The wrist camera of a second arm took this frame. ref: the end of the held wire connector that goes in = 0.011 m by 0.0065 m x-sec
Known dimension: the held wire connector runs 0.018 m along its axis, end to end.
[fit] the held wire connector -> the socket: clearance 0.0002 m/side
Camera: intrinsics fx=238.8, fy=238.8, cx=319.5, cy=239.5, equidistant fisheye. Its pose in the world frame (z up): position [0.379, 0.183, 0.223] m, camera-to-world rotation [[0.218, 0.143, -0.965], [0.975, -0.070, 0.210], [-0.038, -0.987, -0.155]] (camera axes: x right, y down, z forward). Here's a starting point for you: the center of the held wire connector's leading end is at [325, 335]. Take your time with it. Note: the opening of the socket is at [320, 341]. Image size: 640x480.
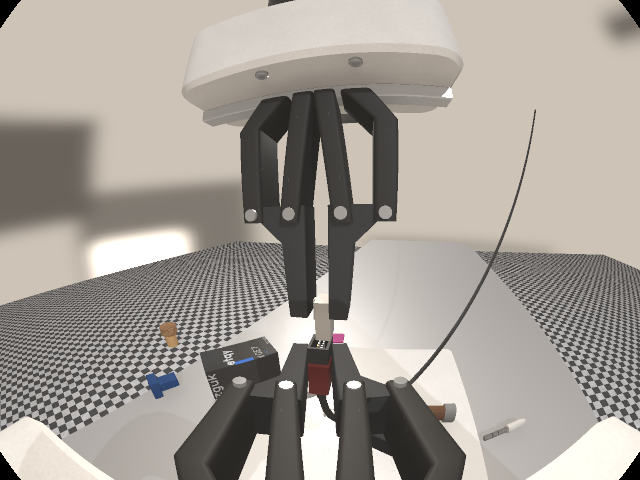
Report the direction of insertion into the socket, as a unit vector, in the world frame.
[0.06, -0.03, -1.00]

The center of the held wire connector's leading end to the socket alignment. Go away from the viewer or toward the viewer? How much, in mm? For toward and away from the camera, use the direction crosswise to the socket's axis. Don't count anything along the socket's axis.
away, 0.1 mm

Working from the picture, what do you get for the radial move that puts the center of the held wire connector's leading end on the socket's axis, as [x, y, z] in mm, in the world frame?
[-0.5, -2.1, 0.0]

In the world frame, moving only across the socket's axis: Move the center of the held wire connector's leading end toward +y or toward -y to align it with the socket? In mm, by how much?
-y, 2.1 mm

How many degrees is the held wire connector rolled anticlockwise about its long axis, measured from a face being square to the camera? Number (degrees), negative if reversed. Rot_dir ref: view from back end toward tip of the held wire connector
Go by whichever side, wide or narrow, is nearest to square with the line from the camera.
-10

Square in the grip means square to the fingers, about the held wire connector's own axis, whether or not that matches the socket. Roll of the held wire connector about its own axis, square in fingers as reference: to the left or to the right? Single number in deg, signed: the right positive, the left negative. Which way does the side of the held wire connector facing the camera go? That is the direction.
0

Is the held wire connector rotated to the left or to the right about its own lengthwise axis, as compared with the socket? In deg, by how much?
0°

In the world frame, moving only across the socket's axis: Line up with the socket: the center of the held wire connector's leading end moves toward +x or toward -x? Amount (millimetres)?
-x, 0.5 mm

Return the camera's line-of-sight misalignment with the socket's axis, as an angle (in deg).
60°

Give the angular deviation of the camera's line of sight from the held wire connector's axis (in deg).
62°

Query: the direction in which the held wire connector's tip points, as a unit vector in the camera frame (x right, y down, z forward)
[0.02, 1.00, 0.09]

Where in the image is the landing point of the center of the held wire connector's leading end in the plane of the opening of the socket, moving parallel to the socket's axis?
[325, 341]
